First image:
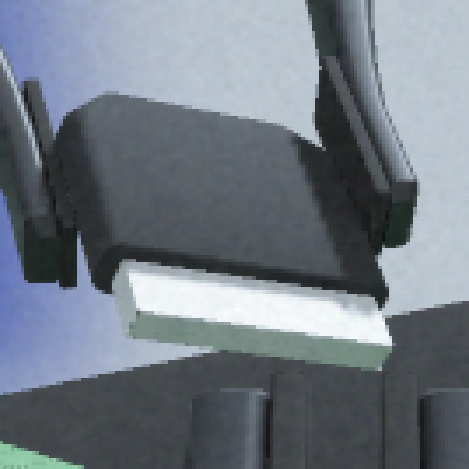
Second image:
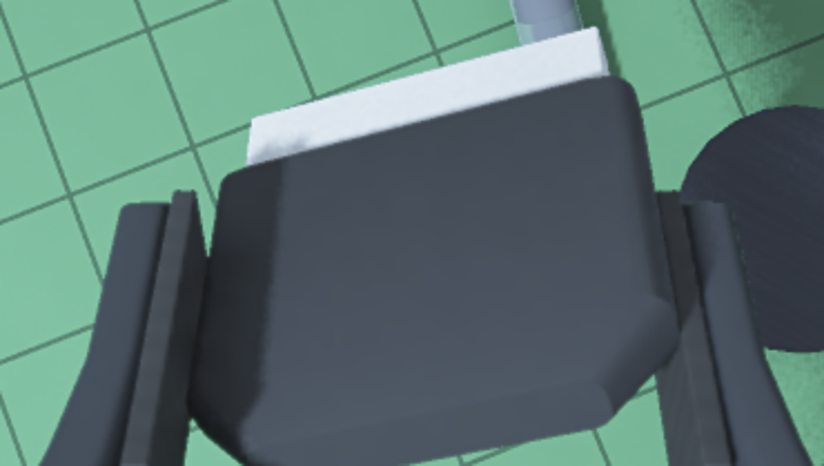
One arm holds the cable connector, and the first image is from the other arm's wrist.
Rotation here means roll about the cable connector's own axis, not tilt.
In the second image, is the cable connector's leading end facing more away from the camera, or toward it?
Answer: Away
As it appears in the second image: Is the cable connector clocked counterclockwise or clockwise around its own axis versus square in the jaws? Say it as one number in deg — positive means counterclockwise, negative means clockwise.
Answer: 18
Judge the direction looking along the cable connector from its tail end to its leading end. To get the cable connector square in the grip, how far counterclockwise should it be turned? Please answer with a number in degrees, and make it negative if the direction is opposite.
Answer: -18
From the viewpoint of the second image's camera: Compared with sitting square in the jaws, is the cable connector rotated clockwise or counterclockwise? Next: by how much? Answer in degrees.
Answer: Counterclockwise, 18°
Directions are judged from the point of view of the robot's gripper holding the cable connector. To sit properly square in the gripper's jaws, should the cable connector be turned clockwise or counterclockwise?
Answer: Clockwise
